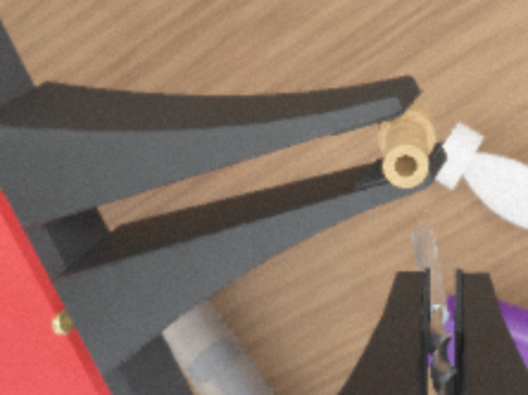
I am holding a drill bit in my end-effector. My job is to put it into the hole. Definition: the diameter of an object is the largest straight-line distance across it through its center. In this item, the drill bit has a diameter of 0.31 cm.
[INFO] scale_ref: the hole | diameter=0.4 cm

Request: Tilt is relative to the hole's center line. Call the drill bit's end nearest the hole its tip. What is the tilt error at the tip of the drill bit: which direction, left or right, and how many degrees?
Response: Left, 3°

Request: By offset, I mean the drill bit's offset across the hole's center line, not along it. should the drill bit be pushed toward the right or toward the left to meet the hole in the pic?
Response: toward the left

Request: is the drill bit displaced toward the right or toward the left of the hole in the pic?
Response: toward the right

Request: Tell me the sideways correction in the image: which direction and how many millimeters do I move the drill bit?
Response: Left, 3 mm

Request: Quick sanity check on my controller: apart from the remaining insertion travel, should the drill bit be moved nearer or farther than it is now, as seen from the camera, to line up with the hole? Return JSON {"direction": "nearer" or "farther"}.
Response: {"direction": "nearer"}

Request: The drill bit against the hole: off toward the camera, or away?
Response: away

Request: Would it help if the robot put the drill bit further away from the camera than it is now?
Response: No
